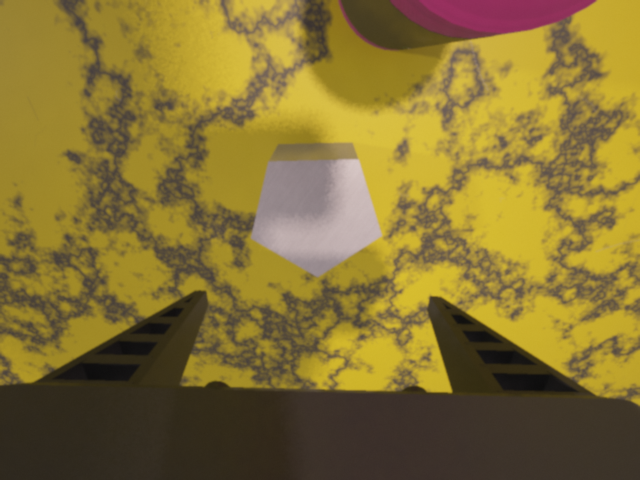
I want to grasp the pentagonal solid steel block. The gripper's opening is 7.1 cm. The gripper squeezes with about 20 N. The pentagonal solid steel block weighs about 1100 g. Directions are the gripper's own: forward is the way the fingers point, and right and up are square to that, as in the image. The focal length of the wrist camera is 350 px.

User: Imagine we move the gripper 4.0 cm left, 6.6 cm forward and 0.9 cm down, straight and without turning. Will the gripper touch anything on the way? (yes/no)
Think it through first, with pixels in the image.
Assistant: Path of the gripper's tip: [317, 300] to [239, 232]
Height above the table: 12.4 cm to 5.8 cm
Nothing is in the way.
Answer: no

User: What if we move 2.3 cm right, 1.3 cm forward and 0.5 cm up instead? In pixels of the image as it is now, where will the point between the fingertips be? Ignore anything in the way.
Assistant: [386, 267]

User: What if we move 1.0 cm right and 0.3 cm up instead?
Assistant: [351, 294]
